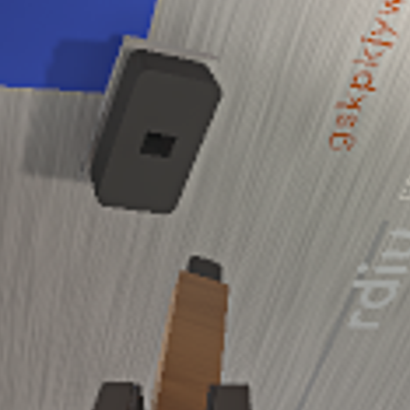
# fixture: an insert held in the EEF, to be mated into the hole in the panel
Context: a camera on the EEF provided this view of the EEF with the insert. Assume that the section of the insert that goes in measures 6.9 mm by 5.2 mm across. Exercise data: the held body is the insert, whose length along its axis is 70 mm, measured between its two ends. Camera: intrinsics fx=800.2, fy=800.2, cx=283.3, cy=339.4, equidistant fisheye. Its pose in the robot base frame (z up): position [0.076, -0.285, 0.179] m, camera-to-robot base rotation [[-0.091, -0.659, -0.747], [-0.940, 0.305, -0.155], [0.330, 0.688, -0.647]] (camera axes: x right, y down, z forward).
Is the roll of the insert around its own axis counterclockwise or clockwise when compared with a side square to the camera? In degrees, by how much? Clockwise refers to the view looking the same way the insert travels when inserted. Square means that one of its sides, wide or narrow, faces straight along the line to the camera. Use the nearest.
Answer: Can't tell exactly from this view: probably between 40.0° clockwise and 5.0° clockwise. A closer look or another angle would help.
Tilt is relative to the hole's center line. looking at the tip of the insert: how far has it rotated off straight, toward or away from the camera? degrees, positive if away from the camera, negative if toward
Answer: +12.6°
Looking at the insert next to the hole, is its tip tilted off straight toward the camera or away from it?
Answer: Its tip is tilted off away from the camera.
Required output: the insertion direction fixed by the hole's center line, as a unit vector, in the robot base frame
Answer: [0.00, 0.00, -1.00]
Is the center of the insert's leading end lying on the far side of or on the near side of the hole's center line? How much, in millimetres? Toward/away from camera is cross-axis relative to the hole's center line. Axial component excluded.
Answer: 1.0 mm to the far side
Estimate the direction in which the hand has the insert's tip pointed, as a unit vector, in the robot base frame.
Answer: [-0.17, -0.31, -0.94]
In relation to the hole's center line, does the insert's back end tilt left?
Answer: Yes
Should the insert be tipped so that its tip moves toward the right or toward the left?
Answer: Its tip should move toward the left.
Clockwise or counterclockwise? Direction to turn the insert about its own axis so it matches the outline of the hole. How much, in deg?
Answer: Can't tell exactly from this view: probably between 22.0° clockwise and 13.0° counterclockwise. I'd look again from closer, or from another side.
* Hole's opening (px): (158, 145)
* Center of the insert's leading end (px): (203, 264)
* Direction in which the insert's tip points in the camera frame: [0.00, -0.63, 0.78]
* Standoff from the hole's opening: 45.0 mm
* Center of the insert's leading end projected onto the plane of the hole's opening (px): (156, 149)
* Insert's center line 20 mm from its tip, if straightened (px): (232, 331)
